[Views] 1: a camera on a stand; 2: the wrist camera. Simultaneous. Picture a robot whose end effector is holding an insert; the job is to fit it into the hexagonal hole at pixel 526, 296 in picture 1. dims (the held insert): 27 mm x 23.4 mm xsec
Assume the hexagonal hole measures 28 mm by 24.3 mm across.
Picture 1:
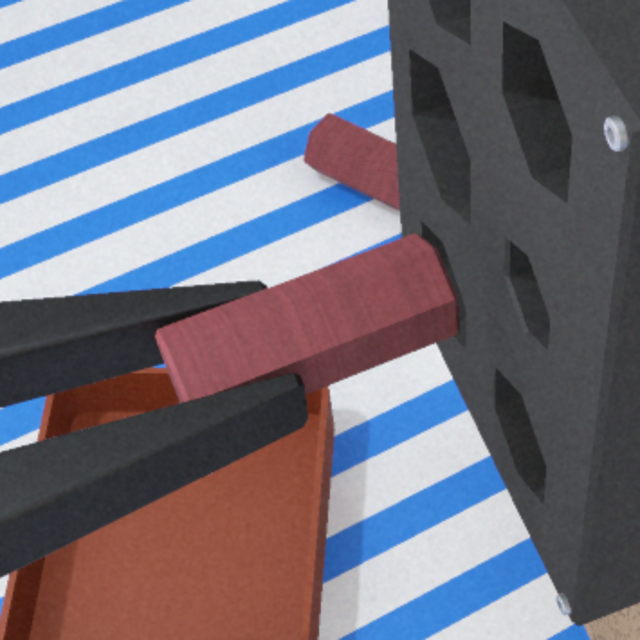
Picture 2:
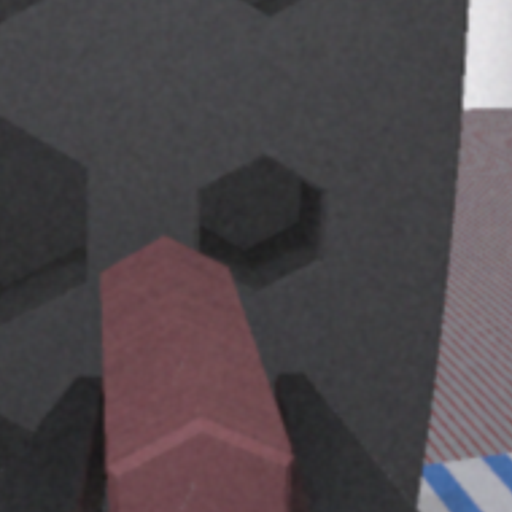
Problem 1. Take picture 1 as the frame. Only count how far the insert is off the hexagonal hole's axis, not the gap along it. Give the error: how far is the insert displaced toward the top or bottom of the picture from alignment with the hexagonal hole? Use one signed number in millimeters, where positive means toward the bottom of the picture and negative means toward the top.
-10 mm

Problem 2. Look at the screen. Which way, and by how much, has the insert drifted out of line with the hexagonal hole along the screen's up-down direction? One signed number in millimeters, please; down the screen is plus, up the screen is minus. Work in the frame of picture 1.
-10 mm

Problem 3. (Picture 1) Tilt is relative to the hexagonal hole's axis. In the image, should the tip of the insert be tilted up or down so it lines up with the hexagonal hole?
down

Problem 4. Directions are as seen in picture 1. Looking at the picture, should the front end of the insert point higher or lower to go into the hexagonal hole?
lower

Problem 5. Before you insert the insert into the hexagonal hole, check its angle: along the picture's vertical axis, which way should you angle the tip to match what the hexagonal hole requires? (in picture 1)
Down

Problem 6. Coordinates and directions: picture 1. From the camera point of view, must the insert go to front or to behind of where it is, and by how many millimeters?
To front, 19 mm

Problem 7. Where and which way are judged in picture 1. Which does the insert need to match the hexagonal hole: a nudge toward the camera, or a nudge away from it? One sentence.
It needs a nudge toward the camera.
